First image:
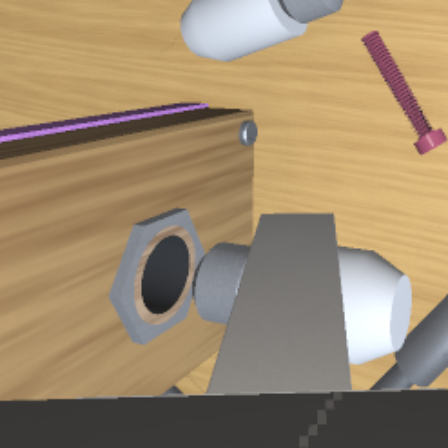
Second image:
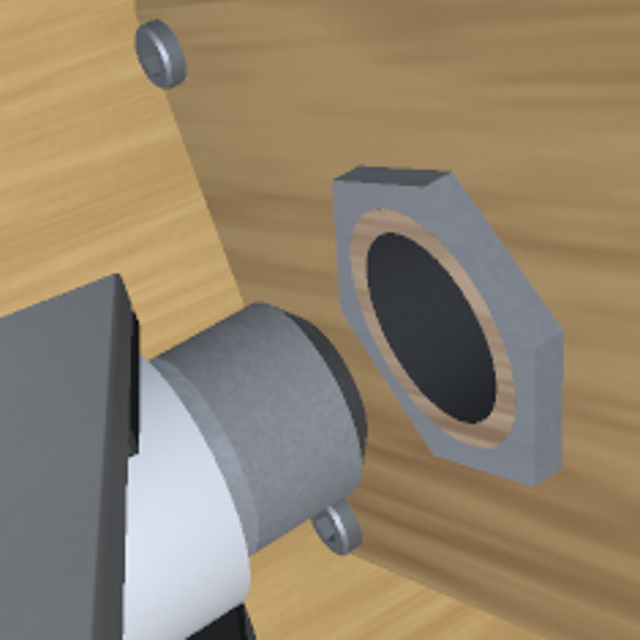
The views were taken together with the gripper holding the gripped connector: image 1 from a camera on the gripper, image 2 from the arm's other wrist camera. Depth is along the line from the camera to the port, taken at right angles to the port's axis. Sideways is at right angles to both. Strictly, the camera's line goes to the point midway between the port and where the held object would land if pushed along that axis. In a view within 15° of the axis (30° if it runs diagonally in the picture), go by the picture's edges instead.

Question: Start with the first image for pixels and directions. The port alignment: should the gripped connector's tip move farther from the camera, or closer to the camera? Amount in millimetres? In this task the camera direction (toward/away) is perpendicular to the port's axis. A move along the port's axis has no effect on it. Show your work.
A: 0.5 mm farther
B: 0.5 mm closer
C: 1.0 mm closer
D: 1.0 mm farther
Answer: The first image: tip at (207, 279), port at (166, 274)
The second image: tip at (324, 382), port at (429, 327)
Let g be the gap along the axis, d the offset away from the first image's camera, and s the offset downward in the first image
s ≈ -0.4 mm
In the first image it looks 8.5 mm out along the axis: 0.81 g + 0.58 d = 8.5
In the second image it looks -0.4 mm across the axis (down is positive): -0.71 d - 0.71 s = -0.4
Solving: g = 9.8 mm, d = 1.0 mm
Answer: C

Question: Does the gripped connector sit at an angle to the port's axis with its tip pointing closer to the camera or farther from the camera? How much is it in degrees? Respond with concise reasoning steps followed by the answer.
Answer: Tip at (207, 279)
30 mm back along its center line: (338, 301)
If it were straight, that would be at (337, 302)
The difference has a component of 0.3 px farther from the camera
At about 1.88 px/mm, that's 0.3 / 1.88 = 0.2 mm
Its rear end leans asin(0.2 / 30) = 0° that way
Answer: 0°
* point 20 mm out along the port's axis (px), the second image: (220, 451)
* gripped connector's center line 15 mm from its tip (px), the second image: (160, 479)
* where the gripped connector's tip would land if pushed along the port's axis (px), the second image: (421, 325)
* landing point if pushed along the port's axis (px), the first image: (169, 272)
